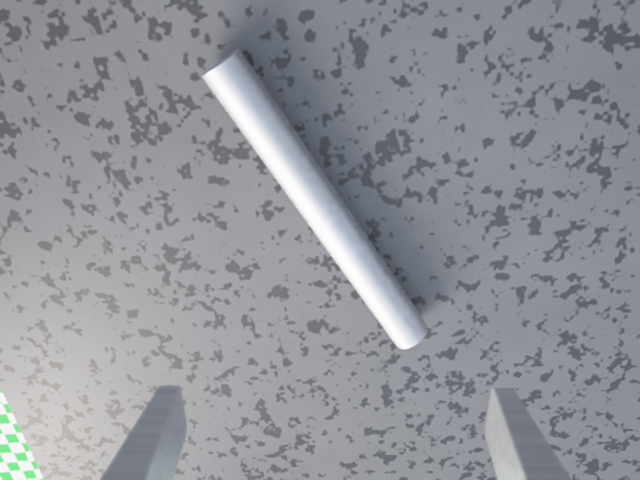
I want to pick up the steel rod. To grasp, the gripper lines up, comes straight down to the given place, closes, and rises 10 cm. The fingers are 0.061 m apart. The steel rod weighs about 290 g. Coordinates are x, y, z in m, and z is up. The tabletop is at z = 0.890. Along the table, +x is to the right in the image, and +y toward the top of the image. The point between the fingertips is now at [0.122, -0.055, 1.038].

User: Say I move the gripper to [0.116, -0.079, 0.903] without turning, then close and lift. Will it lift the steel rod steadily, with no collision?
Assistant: No

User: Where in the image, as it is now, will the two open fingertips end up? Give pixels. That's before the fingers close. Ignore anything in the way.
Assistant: [249, 221] and [393, 221]

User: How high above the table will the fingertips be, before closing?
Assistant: 0.013 m

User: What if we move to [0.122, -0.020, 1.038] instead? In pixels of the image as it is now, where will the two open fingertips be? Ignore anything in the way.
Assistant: [162, 257] and [515, 257]

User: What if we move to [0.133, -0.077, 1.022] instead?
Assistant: [256, 428] and [509, 430]

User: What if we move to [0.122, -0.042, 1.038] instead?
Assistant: [176, 355] and [497, 357]

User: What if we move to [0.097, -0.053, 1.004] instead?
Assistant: [114, 303] and [357, 304]
